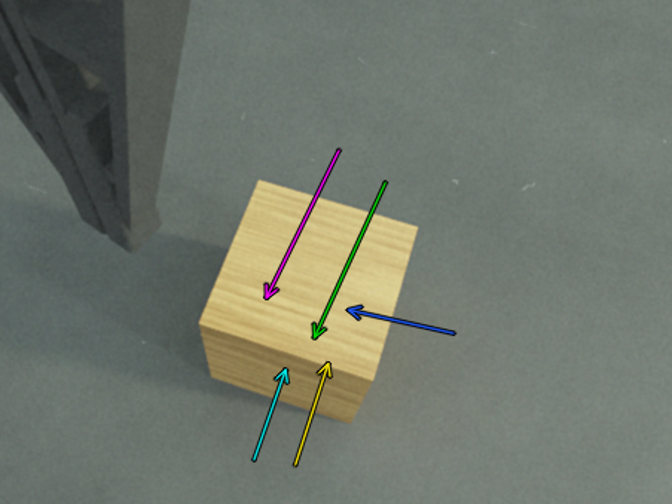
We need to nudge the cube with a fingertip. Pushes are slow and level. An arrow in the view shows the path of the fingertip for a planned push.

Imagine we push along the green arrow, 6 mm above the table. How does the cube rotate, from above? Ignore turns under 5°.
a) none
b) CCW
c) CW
c
